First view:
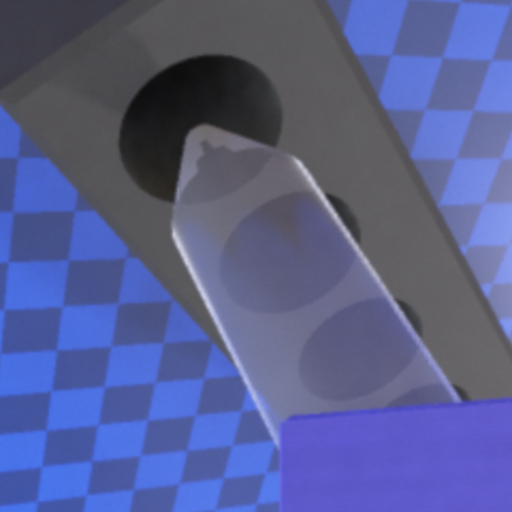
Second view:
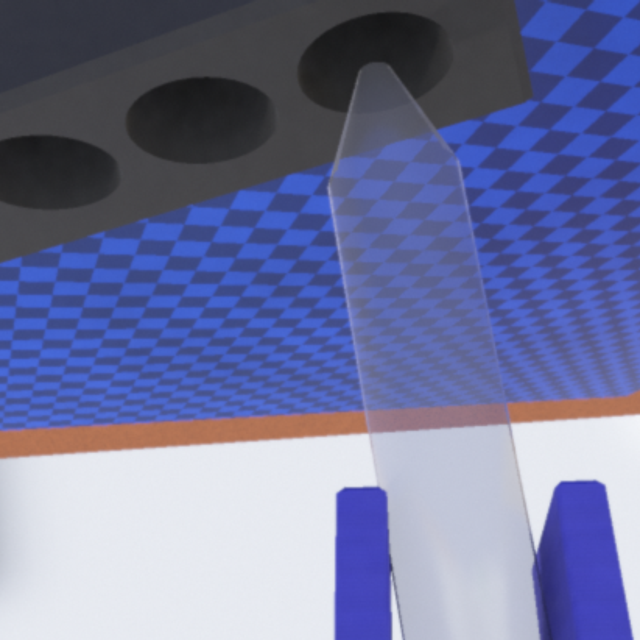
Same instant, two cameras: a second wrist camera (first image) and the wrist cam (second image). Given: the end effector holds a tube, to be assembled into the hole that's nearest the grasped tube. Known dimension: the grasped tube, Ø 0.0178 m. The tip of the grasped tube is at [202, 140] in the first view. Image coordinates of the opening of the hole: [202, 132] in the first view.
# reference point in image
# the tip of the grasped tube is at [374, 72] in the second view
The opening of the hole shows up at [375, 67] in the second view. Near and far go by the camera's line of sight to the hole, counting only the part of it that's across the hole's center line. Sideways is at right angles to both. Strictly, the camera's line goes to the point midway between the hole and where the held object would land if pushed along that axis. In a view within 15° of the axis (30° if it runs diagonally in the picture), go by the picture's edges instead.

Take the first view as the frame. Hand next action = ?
It's lined up and straight, so slide it straight in.
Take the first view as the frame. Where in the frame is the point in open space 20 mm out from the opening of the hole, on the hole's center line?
[255, 223]
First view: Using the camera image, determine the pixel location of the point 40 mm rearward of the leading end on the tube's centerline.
[320, 343]
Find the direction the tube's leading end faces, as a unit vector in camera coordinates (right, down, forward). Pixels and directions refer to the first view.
[-0.38, -0.66, 0.65]
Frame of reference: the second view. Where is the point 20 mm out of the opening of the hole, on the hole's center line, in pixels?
[400, 201]
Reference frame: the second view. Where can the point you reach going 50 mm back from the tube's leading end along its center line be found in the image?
[438, 427]
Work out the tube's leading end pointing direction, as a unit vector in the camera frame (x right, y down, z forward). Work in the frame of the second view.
[-0.16, -0.97, 0.18]
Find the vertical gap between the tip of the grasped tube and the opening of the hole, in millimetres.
1.1 mm
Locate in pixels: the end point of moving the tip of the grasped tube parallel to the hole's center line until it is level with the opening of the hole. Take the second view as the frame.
[373, 65]
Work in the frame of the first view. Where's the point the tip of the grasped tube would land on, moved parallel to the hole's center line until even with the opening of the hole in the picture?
[199, 135]
